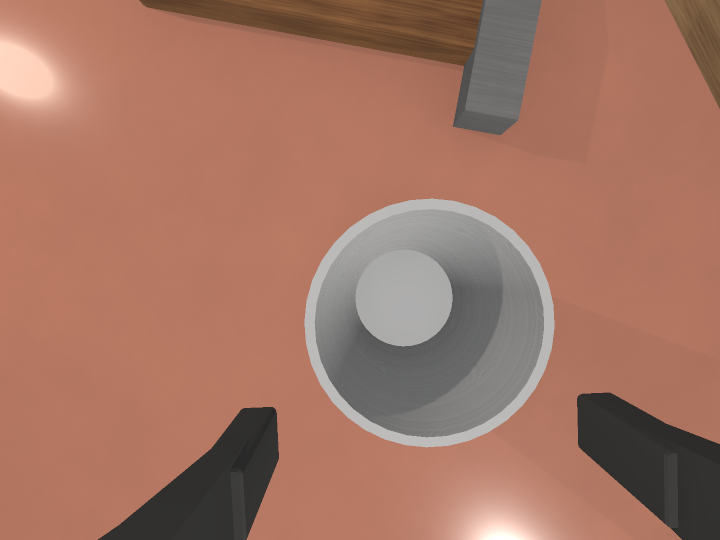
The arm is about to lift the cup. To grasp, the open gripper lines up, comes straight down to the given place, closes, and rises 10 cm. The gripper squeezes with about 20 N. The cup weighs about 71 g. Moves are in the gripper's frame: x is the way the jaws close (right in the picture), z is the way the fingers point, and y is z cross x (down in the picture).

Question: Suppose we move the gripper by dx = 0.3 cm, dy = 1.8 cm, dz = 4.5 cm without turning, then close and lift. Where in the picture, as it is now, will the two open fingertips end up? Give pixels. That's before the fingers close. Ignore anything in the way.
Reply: [311, 428] and [527, 419]

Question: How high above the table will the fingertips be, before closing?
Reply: 6.8 cm

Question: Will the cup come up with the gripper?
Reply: No

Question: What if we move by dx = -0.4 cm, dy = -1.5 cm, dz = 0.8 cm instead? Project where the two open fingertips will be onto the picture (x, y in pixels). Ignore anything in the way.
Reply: [268, 373] and [549, 361]

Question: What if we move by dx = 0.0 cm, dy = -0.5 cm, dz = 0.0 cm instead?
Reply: [277, 415] and [576, 402]

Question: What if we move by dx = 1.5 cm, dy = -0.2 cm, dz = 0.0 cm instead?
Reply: [330, 426] and [629, 413]

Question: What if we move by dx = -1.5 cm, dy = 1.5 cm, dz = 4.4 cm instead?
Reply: [262, 424] and [480, 415]
